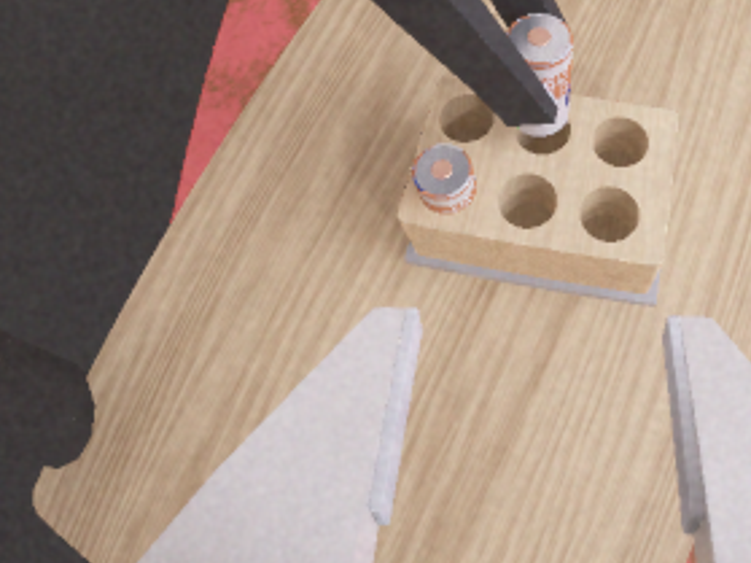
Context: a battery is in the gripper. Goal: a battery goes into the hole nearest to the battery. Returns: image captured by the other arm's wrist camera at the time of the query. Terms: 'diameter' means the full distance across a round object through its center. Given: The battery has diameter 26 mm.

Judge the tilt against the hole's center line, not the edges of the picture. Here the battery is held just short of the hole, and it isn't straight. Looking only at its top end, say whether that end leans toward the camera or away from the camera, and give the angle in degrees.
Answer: Away from the camera, 3.4°
